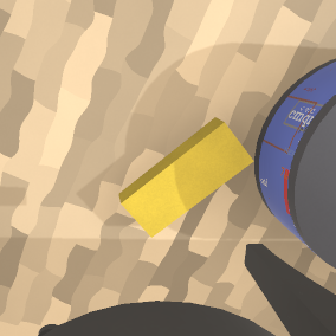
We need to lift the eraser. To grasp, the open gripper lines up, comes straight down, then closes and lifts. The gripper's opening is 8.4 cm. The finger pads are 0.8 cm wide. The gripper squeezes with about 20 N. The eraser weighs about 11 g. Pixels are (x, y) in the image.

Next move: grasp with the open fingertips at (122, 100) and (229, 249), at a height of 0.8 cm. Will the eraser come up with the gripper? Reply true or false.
true
